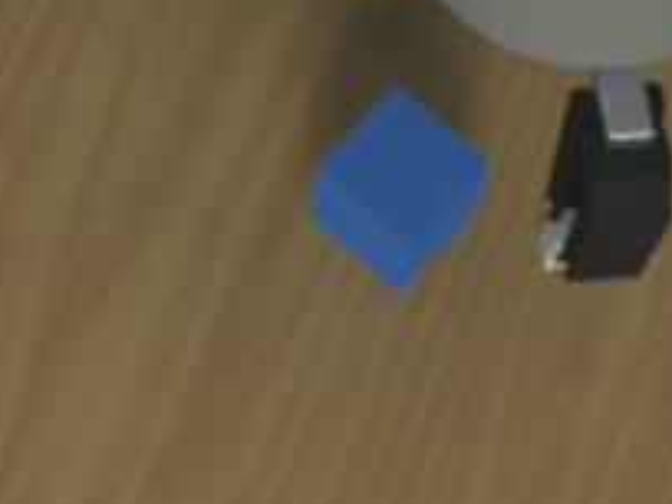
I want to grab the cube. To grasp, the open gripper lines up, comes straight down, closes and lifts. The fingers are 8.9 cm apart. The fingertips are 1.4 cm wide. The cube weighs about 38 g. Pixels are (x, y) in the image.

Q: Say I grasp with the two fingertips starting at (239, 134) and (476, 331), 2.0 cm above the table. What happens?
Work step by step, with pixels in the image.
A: Way in: clear.
The fingers overlap it by 1.5 cm from their tips.
Width at the pads: 3.4 cm
Once gripped, the pads press on it head-on.
Weight: about 38 g
Center of mass: (397, 189), 1.6 cm horizontally from the middle of where it's gripped
The pads can hold that.
Answer: It's held firmly, and lifts cleanly.
